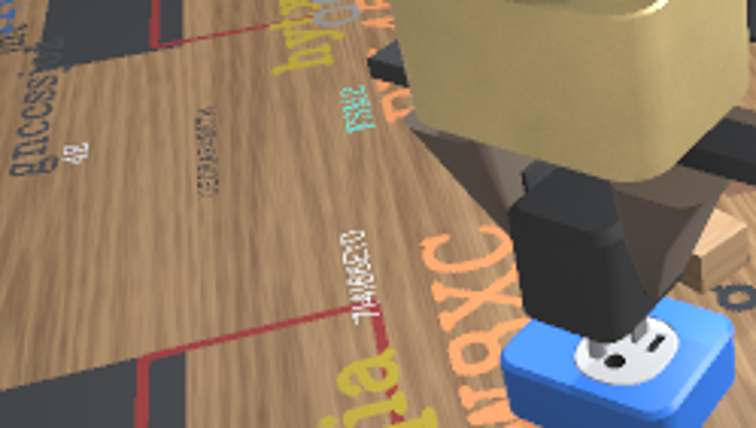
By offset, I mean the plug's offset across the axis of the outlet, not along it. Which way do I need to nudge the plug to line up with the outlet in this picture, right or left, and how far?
Right, 4.2 mm
